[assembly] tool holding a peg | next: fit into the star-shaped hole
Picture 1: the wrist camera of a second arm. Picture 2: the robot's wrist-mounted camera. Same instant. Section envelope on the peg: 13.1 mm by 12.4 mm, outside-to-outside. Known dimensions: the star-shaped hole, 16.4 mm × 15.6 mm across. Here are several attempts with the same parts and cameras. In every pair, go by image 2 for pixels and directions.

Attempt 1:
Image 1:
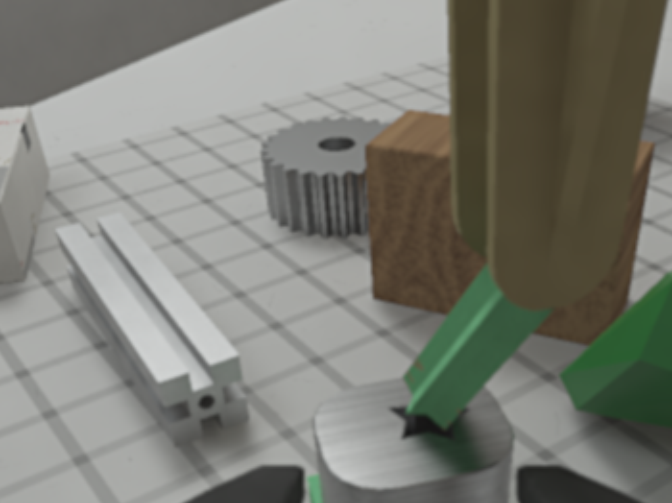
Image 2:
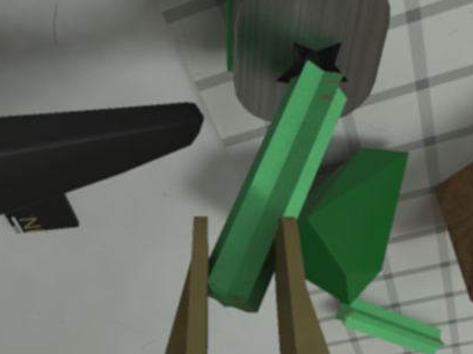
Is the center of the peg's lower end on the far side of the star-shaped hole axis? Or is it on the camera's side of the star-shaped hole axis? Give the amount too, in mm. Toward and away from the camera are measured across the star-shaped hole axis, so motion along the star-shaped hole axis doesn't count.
1.0 mm to the far side

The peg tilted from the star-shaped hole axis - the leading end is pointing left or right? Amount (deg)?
28 deg right

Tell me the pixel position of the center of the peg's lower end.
(322, 79)

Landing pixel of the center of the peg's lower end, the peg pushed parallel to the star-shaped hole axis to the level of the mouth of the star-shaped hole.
(320, 72)

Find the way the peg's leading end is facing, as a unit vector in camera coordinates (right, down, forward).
[0.39, -0.87, 0.28]

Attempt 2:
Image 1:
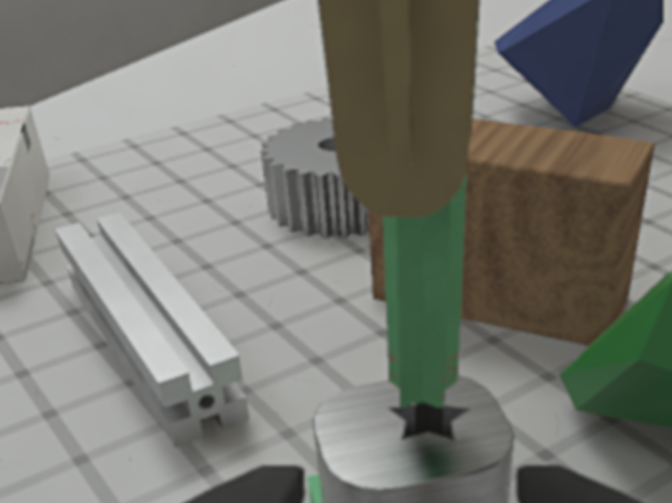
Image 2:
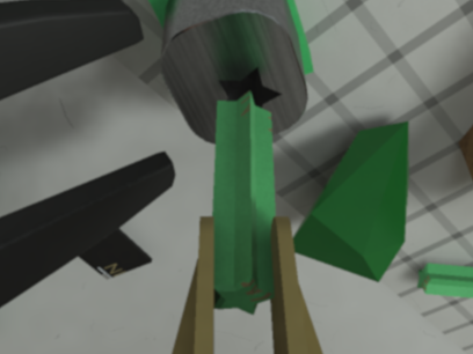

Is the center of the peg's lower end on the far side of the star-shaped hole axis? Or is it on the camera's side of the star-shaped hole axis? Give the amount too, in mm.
1.1 mm to the camera's side

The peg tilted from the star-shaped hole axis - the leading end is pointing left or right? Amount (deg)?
2 deg right

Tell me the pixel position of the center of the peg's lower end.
(242, 111)

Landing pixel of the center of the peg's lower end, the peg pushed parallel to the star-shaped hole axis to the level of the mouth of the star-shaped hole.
(241, 92)

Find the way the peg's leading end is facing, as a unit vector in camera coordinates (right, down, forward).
[0.03, -0.80, 0.61]

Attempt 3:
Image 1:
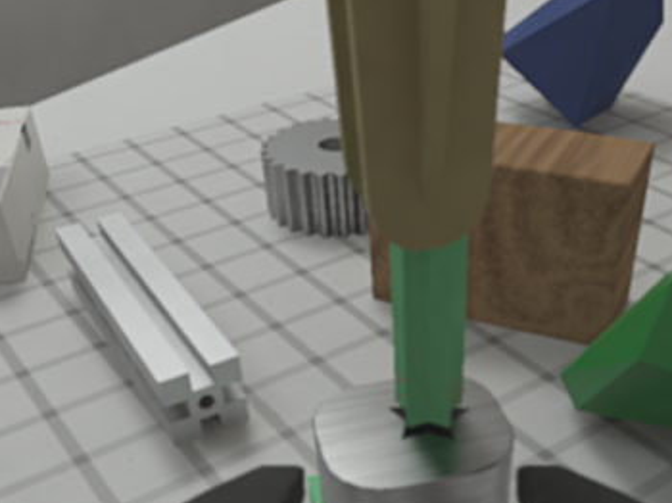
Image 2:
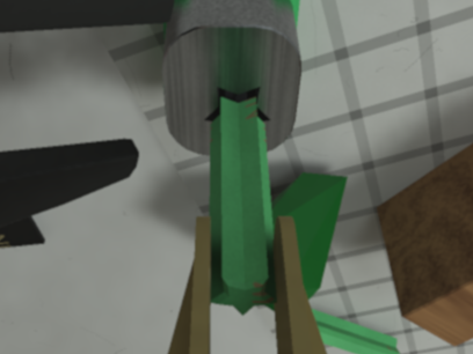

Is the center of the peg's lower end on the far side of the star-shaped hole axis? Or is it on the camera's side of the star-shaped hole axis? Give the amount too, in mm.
0.0 mm

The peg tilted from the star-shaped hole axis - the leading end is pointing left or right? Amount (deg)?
0 deg

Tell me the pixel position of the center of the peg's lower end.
(237, 114)

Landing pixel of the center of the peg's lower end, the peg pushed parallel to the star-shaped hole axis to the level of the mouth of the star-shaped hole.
(237, 111)

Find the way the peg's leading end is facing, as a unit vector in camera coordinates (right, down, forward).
[0.00, -0.78, 0.62]

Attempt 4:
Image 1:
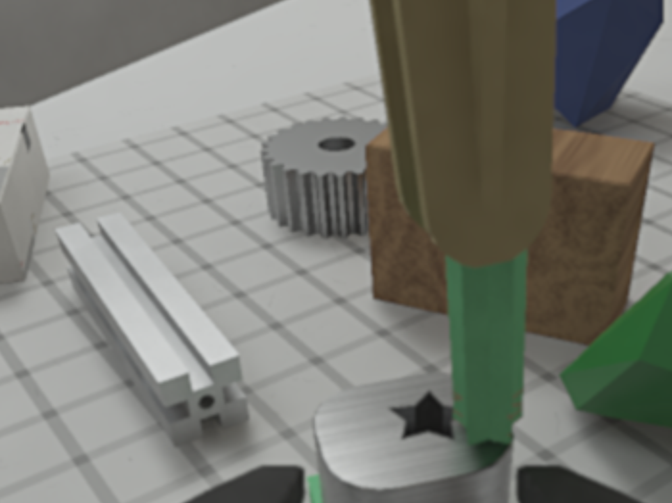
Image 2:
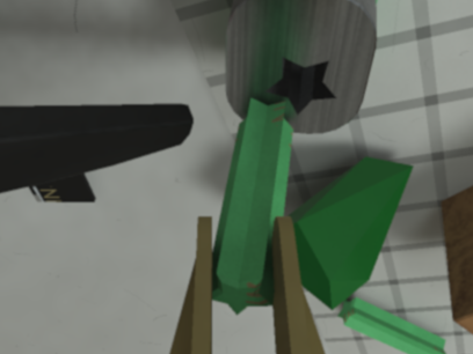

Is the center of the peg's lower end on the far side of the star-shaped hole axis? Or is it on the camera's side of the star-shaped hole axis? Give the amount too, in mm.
9.7 mm to the far side

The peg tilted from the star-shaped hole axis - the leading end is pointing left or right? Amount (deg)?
0 deg

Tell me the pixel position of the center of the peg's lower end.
(267, 116)

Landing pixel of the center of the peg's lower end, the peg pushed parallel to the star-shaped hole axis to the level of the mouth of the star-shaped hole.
(267, 115)

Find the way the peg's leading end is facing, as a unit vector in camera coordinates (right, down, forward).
[0.15, -0.77, 0.62]

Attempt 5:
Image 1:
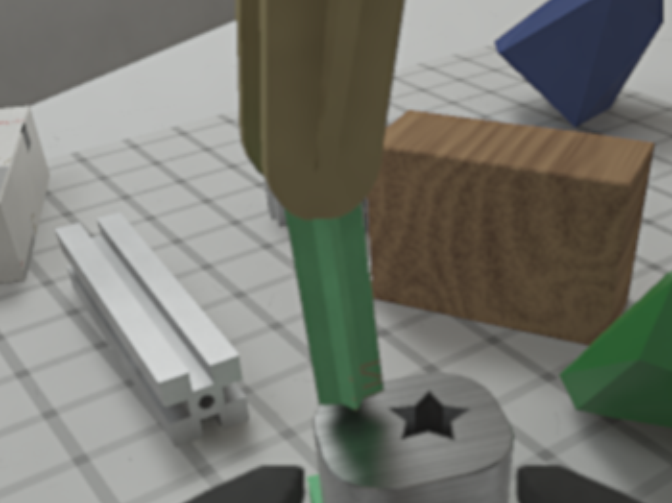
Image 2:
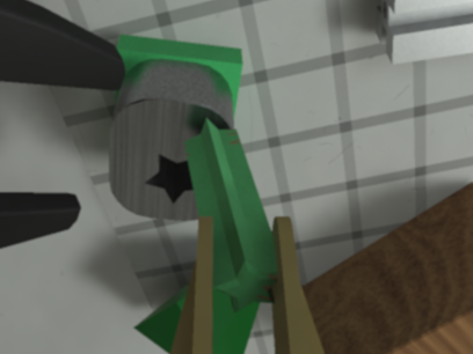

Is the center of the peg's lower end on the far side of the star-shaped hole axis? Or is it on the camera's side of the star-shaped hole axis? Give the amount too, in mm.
13.0 mm to the camera's side

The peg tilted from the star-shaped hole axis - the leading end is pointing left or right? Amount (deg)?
7 deg left

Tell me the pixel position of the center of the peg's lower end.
(211, 141)

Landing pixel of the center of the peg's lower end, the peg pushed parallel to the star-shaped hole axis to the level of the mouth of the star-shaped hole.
(211, 136)

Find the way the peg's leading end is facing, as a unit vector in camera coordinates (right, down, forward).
[-0.14, -0.65, 0.75]

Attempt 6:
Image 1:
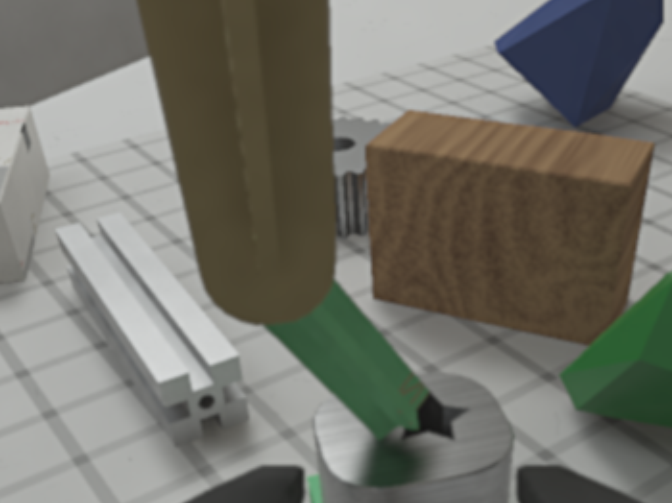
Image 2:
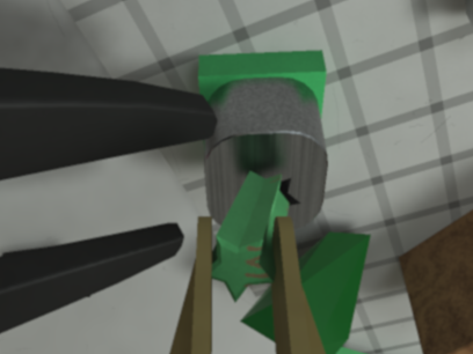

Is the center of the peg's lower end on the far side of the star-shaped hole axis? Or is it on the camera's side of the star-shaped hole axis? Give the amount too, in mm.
6.2 mm to the camera's side

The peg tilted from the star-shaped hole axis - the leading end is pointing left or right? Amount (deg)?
6 deg right

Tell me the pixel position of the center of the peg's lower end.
(264, 192)

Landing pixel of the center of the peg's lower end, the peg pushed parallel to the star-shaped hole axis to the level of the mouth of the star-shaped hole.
(263, 181)

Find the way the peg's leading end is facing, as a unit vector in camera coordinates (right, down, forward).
[0.16, -0.36, 0.92]
